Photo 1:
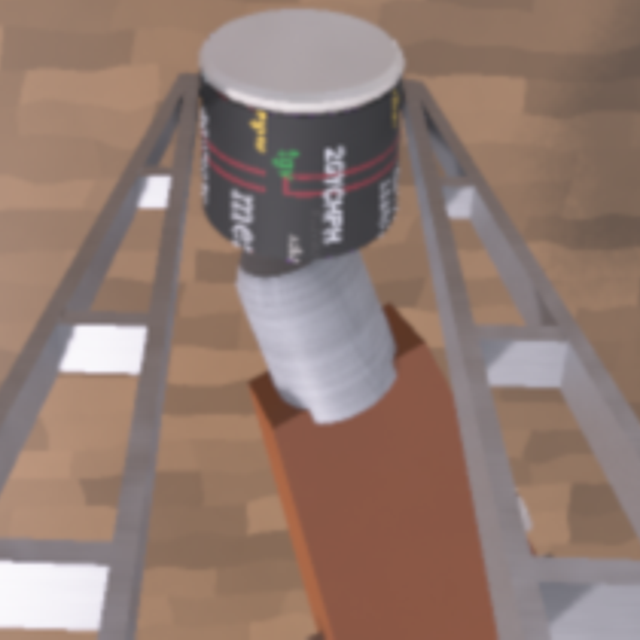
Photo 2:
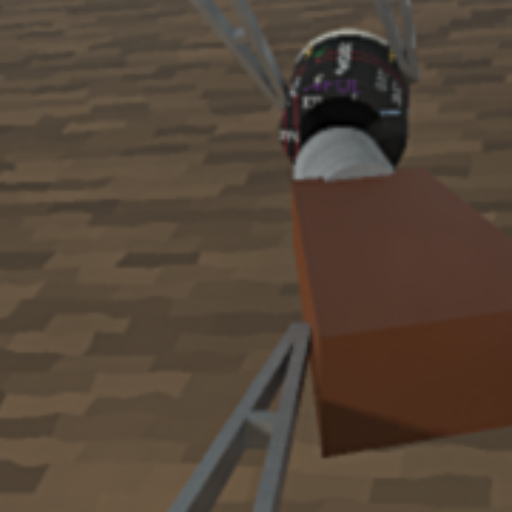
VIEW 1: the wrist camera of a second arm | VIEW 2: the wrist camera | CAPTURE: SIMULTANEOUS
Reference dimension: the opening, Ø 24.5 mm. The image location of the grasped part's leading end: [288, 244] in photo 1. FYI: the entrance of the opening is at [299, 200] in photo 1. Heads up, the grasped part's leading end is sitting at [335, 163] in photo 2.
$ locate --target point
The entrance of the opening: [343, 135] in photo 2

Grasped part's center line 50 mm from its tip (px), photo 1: [375, 465]
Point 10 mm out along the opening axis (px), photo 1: [298, 247]
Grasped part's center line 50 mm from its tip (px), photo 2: [382, 249]
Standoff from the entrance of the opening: 10.6 mm
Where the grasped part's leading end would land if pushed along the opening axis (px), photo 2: [338, 142]
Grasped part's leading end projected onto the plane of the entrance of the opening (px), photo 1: [288, 195]
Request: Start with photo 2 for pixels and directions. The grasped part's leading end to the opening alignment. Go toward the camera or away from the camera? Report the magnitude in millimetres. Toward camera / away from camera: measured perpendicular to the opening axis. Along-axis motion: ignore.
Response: Toward, 2.3 mm
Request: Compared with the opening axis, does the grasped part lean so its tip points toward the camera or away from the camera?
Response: Away
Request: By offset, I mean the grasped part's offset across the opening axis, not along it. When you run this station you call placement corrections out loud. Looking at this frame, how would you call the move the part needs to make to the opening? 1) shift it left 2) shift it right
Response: 2
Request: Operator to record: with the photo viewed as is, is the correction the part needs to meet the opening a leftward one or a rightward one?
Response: Rightward
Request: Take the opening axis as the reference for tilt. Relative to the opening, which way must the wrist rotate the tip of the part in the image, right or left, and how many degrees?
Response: Right, 15.4 degrees
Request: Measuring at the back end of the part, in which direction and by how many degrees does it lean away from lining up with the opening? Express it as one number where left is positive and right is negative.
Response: -15.4°
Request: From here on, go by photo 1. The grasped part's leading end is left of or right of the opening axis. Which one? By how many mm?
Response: Left, 1.9 mm
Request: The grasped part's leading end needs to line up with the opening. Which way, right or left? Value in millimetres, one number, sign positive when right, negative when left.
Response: 1.9
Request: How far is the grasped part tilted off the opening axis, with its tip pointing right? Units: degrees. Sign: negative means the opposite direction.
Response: -20.4
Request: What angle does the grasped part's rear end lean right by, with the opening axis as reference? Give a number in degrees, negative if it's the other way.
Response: 20.4
